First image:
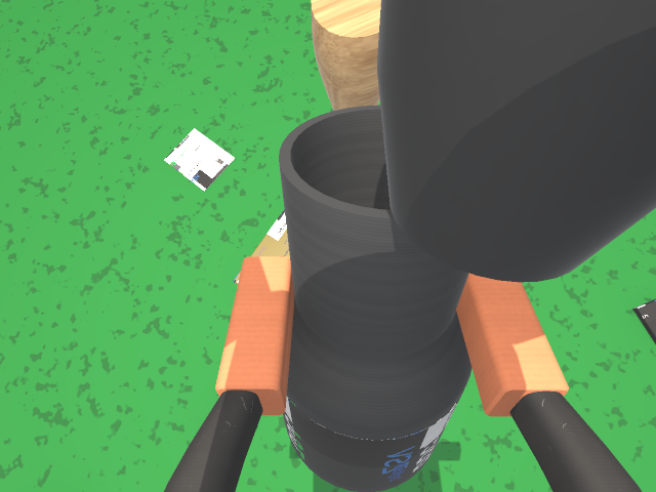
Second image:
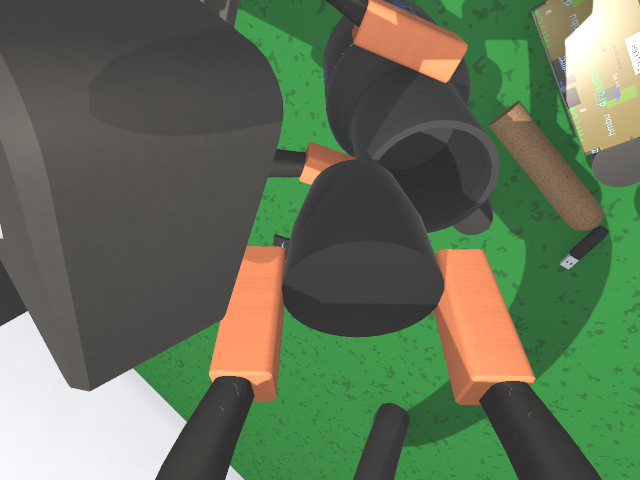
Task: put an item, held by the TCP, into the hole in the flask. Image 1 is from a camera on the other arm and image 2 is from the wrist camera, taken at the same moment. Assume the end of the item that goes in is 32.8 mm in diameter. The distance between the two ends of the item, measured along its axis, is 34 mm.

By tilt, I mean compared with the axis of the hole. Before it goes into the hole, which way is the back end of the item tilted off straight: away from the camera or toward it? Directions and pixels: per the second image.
The back end is tilted 2° away from the camera.
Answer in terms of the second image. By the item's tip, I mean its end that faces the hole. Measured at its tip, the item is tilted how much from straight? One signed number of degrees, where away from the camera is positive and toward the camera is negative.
-2°
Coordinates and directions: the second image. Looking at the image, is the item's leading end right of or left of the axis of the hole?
left
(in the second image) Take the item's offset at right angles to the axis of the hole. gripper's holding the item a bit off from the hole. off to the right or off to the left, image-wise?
to the left
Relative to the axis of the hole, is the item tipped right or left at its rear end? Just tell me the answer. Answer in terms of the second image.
left
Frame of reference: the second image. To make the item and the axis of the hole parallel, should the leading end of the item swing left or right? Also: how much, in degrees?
2° left
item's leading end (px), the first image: (485, 210)
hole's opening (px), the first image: (388, 150)
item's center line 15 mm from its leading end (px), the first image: (533, 95)
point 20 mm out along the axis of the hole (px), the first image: (404, 11)
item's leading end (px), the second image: (353, 197)
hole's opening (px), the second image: (428, 184)
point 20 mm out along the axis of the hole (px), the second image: (448, 233)
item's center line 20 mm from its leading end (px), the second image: (357, 250)
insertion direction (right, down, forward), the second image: [-0.01, -0.70, 0.71]
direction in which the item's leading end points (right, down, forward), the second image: [0.02, -0.73, 0.68]
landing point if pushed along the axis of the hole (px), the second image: (353, 195)
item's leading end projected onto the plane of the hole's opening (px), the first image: (483, 216)
